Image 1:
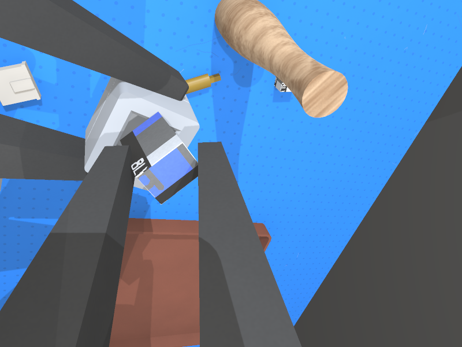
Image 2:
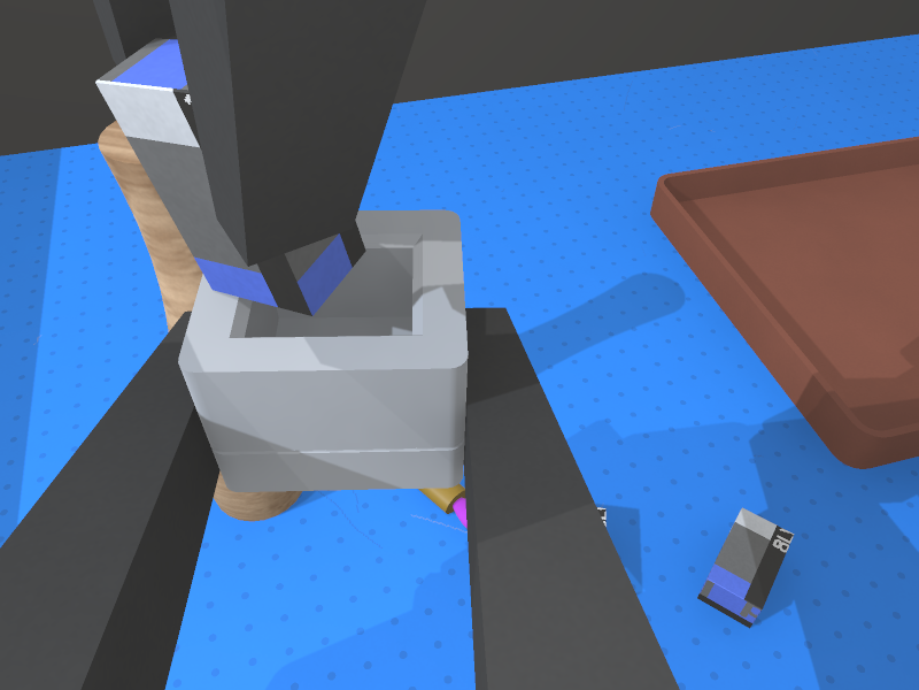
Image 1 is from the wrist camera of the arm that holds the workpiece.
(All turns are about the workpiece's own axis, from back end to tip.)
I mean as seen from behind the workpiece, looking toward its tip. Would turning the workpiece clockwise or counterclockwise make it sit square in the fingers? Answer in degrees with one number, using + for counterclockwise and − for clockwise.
-30
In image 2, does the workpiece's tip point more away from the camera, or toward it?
Away
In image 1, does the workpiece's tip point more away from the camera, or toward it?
Away
